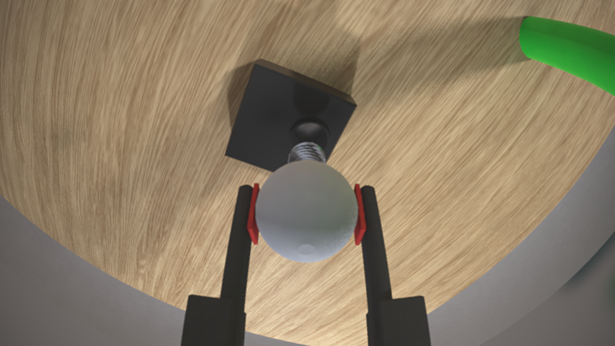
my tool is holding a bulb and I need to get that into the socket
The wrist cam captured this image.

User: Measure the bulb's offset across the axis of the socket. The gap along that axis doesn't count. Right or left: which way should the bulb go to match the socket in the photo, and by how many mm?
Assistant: Right, 3 mm
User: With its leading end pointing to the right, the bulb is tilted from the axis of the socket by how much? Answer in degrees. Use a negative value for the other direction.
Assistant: 1
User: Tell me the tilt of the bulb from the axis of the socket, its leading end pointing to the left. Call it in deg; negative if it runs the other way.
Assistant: -1
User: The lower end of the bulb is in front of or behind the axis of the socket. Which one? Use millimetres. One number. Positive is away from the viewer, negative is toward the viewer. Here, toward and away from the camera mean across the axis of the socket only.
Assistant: 5
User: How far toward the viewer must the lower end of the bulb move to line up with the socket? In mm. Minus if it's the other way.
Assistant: 5
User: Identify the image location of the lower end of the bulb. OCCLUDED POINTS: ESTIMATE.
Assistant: x=307, y=157
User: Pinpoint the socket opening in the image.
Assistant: x=309, y=140
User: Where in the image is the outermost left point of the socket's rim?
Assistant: x=291, y=141
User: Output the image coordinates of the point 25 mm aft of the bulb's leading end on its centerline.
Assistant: x=306, y=177
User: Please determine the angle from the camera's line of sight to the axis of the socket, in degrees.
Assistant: 25
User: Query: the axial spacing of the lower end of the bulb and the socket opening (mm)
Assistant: 19
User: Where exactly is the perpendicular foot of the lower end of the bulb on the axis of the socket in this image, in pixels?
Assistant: x=310, y=151
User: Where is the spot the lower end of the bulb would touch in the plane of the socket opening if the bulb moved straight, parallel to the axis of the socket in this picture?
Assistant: x=306, y=145
